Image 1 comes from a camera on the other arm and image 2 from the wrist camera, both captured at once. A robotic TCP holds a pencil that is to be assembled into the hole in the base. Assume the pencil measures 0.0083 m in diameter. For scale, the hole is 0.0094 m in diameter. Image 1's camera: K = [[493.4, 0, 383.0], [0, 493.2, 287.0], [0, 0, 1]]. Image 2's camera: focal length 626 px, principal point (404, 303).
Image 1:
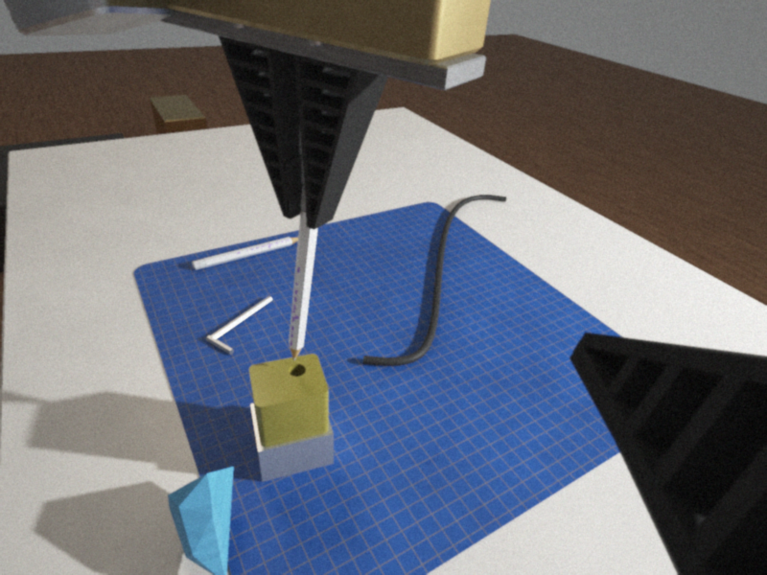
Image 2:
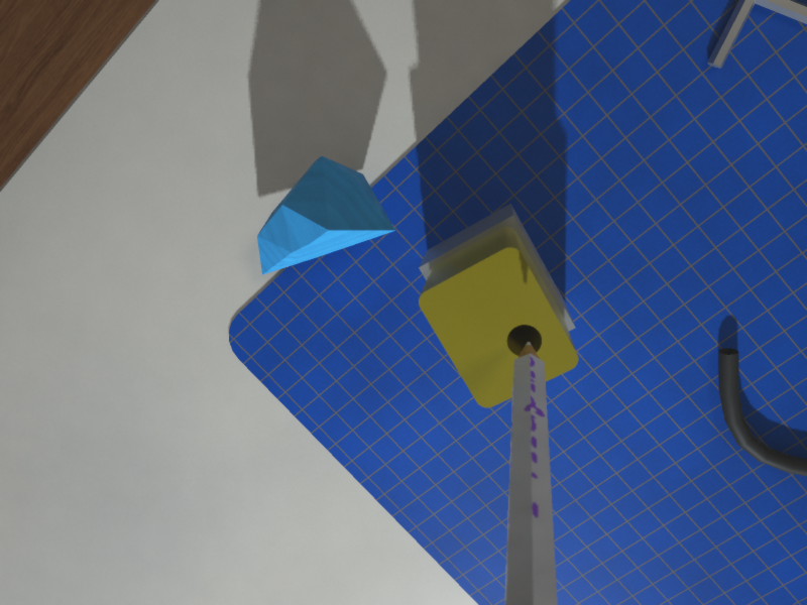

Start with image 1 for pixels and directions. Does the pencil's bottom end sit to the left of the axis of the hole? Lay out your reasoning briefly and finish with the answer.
Leading end at (294, 360), hole at (297, 370)
Gap along the axis ≈ 6.6 mm
Pushed straight in, it lands at (294, 368)
Its miss has a component of 2.5 px to the left
Scale that way ≈ 1.83 px/mm
Offset = 2.5 / 1.83 = 1.4 mm
=> Yes

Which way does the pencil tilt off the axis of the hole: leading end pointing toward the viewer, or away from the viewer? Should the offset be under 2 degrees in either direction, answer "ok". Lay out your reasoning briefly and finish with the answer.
If it were straight, the pencil would be seen about 45° from end-on
It's seen about 40° from end-on
Its back end leans 45 - 40 = 5° toward the viewer, so its leading end points away from the viewer
=> Away

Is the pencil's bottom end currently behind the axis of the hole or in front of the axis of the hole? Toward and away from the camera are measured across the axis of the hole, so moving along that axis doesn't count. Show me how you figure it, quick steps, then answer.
Image 1: leading end at (294, 360), hole at (297, 370)
Image 2: leading end at (528, 343), hole at (524, 341)
Let g be the gap along the axis, d the offset away from image 1's camera, and s the offset to the right in image 1
s ≈ -1.4 mm
In image 1 it looks 5.5 mm out along the axis: 0.7 g + 0.72 d = 5.5
In image 2 it looks 1.0 mm across the axis (right is positive): 0.98 d + 0.19 s = 1.0
Solving: g = 6.5 mm, d = 1.3 mm
=> Behind

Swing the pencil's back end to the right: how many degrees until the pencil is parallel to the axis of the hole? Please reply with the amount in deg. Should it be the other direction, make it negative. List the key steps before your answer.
Leading end at (294, 360)
50 mm back along its center line: (301, 293)
If it were straight, that would be at (289, 287)
The difference has a component of 11.2 px to the right
At about 2.09 px/mm, that's 11.2 / 2.09 = 5.4 mm
Its back end leans asin(5.4 / 50) = 6° that way, so its leading end points to the left
=> -6

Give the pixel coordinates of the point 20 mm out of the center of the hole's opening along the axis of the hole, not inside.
(295, 343)

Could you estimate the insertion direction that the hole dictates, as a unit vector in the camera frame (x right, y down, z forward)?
[-0.06, 0.80, 0.59]

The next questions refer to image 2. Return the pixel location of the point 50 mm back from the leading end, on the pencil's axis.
(529, 463)

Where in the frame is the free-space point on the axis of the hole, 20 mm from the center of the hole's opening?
(528, 368)

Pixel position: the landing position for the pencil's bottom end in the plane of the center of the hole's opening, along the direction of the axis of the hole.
(527, 335)

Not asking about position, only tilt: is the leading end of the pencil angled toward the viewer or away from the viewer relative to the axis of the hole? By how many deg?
Toward, 7 degrees

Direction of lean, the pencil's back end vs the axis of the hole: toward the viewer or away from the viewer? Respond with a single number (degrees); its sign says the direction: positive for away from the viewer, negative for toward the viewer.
7
